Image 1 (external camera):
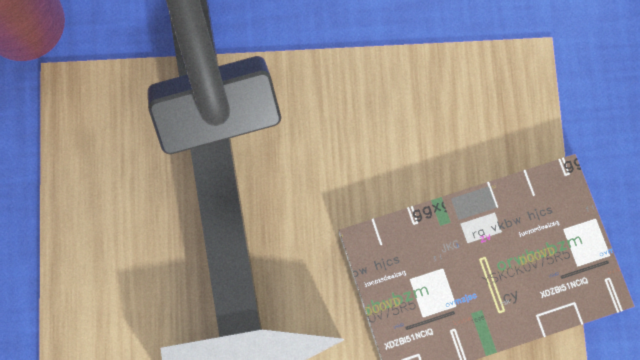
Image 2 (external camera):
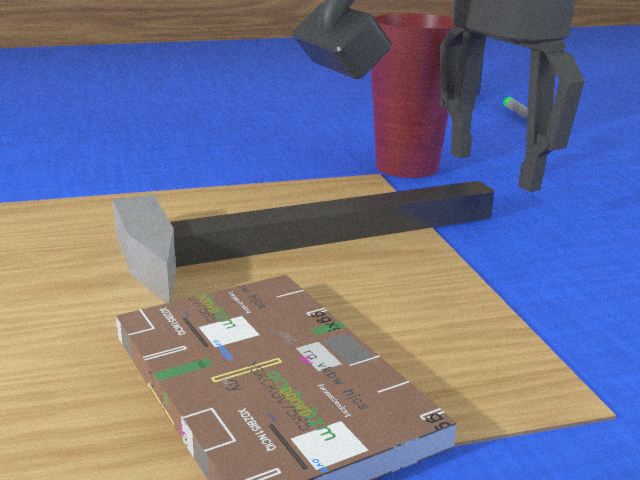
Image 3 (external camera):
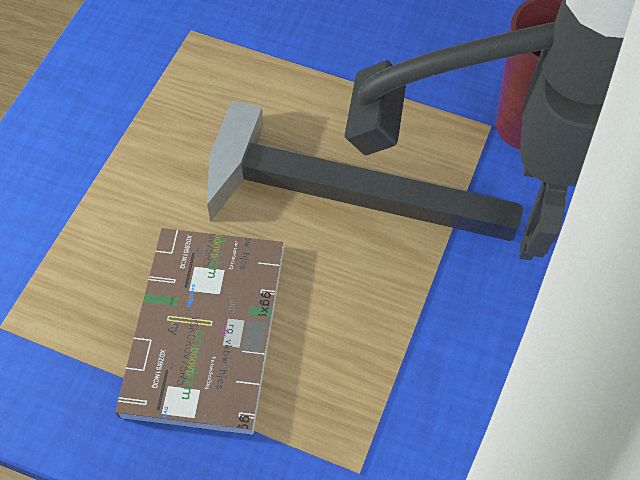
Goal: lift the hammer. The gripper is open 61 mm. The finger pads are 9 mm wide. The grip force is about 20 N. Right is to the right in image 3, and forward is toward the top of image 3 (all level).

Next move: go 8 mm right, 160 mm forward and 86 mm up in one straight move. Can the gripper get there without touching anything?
No.
